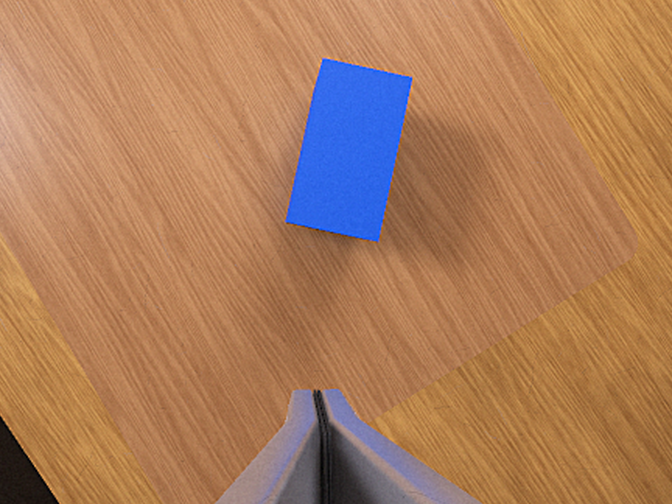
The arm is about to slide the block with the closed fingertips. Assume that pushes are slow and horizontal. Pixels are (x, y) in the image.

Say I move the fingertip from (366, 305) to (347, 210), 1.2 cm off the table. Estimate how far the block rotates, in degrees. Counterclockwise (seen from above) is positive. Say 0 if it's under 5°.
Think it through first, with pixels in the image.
In the image, it goes mostly up.
The center of mass is at (342, 157). Projected to the push's height, it's at (338, 161).
The push's line passes through the center of mass.
Pushing up, through the center of mass, slides it with almost no turn.
Answer: 0
